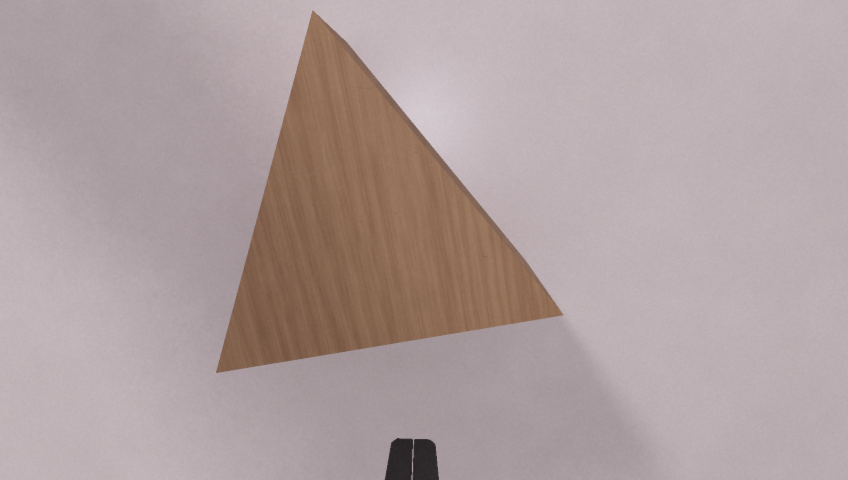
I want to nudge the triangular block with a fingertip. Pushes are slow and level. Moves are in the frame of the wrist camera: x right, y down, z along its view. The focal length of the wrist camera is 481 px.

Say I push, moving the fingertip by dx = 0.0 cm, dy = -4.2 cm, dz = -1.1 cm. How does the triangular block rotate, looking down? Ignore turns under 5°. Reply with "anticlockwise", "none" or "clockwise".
anticlockwise
